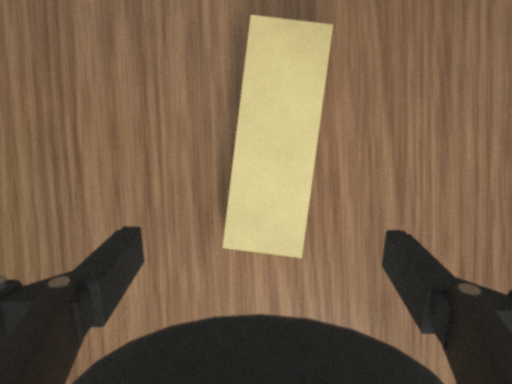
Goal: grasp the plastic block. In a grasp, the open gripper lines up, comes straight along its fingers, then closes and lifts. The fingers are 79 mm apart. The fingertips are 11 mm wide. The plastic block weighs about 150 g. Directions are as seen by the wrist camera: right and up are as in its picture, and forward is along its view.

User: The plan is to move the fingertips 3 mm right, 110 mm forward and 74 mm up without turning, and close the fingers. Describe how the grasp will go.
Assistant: It's held firmly, and lifts cleanly.

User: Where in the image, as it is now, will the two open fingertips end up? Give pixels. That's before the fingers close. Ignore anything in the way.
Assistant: [201, 101] and [328, 102]

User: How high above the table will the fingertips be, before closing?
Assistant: 10 mm

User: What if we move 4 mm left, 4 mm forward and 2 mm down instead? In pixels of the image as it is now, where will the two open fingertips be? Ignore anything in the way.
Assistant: [134, 248] and [366, 252]

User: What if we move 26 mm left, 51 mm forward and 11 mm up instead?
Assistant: [121, 206] and [290, 208]

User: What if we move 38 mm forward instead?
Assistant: [170, 232] and [352, 234]

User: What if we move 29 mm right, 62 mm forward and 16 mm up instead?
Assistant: [238, 195] and [398, 197]

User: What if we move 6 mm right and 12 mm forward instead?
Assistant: [170, 239] and [389, 243]

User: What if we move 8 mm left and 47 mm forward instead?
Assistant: [156, 230] and [329, 232]
